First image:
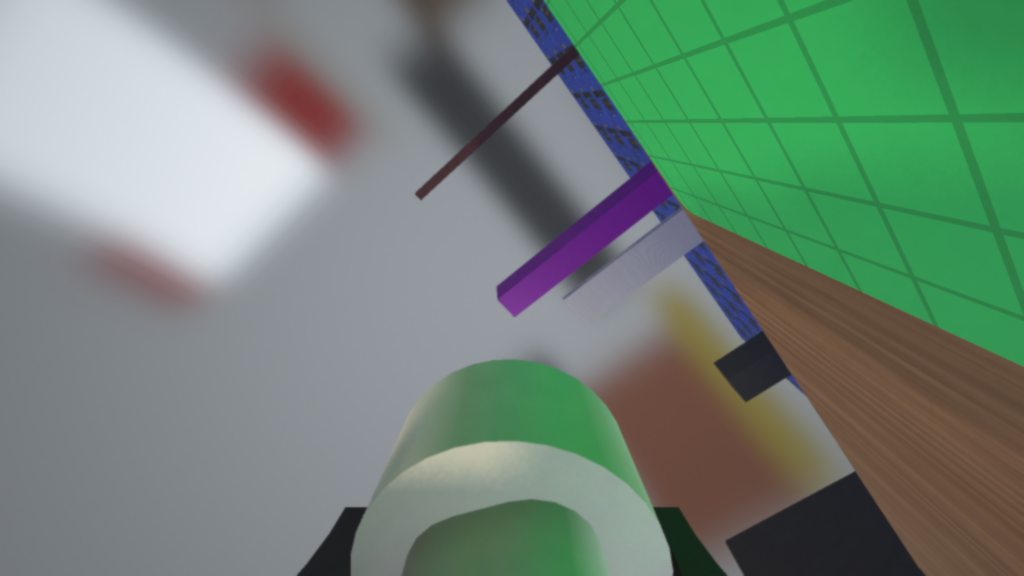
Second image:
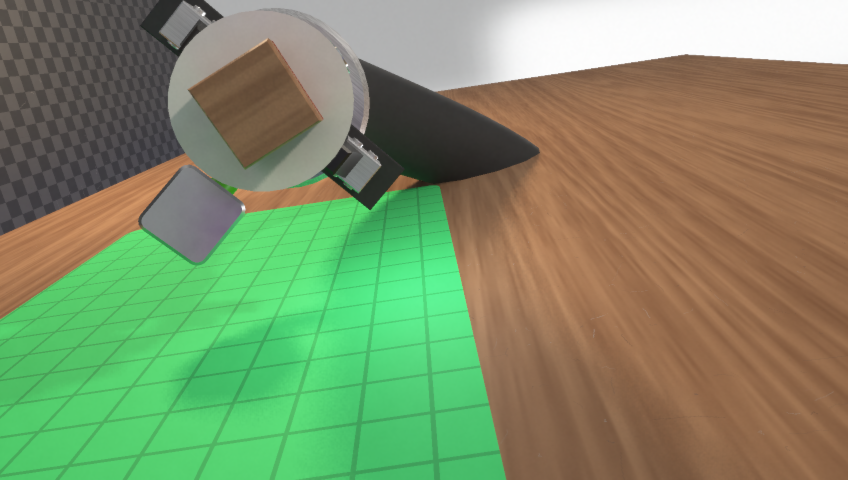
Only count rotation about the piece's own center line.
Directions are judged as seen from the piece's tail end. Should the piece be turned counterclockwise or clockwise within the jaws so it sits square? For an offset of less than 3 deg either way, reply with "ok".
Clockwise

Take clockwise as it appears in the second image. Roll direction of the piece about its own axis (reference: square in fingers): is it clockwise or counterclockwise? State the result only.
Clockwise
